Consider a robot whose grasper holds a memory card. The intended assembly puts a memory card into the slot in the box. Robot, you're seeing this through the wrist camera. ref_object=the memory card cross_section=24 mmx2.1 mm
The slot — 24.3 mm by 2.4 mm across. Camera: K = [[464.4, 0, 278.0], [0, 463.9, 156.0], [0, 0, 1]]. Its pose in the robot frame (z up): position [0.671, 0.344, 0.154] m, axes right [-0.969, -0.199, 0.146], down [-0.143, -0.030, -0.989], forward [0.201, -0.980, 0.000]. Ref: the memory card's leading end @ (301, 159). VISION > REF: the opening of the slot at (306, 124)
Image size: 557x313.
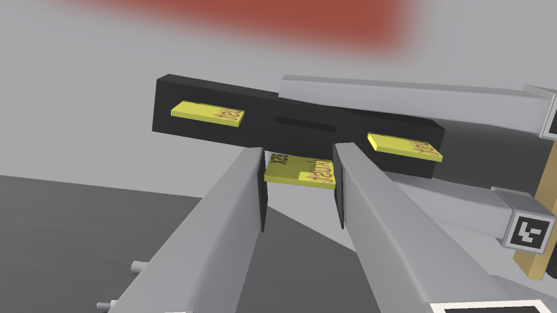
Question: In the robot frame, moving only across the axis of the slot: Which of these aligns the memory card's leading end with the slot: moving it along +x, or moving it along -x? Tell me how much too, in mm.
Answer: 0.4 mm -x
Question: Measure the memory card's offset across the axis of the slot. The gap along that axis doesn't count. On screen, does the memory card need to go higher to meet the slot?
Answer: Yes
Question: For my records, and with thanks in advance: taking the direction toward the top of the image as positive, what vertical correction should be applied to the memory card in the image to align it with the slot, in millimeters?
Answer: +14.2 mm
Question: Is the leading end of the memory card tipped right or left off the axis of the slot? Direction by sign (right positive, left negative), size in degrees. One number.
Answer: +2
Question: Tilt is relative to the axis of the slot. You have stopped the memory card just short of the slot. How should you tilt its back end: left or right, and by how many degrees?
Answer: Right, 2°
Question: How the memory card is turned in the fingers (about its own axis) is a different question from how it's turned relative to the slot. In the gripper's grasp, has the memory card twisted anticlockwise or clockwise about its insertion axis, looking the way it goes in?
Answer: Clockwise
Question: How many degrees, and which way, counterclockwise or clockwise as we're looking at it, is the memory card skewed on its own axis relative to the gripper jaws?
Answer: 9 degrees clockwise
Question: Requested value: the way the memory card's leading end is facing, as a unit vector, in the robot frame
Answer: [0.16, -0.96, 0.24]
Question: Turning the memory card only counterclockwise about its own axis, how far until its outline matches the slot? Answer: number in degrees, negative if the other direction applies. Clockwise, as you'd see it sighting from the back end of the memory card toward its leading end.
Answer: -4
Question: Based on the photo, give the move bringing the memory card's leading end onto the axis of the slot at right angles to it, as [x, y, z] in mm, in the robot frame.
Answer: [-0.4, 4.1, 13.6]
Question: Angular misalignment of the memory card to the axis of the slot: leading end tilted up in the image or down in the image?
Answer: down
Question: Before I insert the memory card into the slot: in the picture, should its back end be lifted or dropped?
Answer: Dropped
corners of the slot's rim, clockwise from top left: (275, 116), (337, 126), (335, 132), (274, 122)
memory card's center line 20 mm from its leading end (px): (300, 172)
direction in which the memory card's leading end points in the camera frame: [0.07, -0.23, 0.97]
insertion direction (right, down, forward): [0.03, -0.29, 0.96]
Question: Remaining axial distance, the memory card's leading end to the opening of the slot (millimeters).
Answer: Unclear from nearly end-on: roughly 0 to 3 mm. A side view would settle it.
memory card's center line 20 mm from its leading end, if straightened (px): (302, 175)
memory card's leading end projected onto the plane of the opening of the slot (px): (301, 158)
